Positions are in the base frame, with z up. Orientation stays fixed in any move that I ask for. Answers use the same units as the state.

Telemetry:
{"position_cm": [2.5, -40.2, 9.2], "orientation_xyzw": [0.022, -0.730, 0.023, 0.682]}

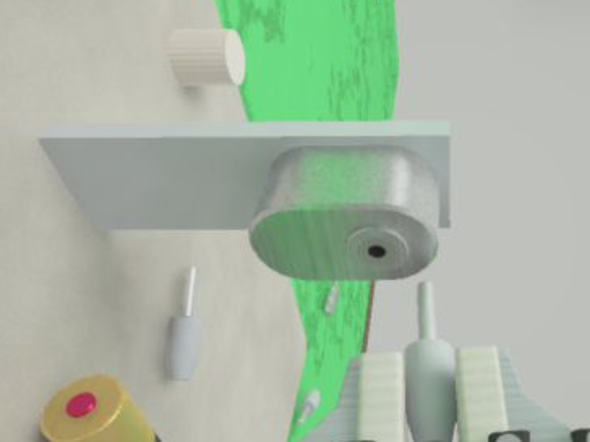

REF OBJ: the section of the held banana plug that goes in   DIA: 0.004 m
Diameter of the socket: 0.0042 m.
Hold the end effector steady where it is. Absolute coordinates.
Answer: [2.5, -40.2, 9.2]
